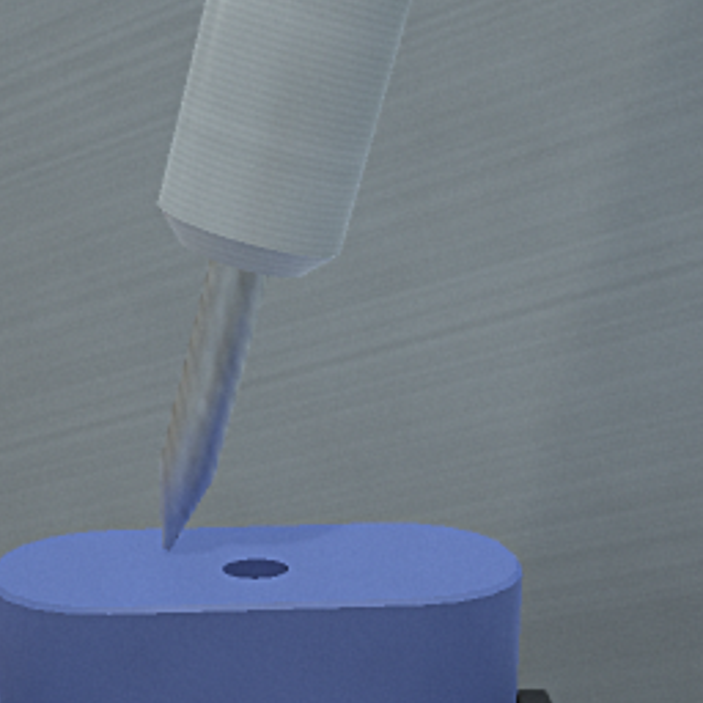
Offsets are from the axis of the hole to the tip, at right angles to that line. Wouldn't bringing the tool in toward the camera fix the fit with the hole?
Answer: Yes
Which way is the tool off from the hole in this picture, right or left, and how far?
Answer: Left, 6.2 mm
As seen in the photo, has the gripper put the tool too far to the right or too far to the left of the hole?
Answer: It has put it too far to the left.
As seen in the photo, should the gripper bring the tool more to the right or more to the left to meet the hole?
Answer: It should bring it more to the right.
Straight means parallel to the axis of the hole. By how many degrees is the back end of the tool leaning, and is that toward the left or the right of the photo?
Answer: 15.3°, toward the right.
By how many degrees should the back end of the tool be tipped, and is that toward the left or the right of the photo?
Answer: 15.3°, toward the left.
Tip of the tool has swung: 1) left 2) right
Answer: 1
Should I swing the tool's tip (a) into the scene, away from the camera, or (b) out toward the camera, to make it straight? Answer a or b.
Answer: b
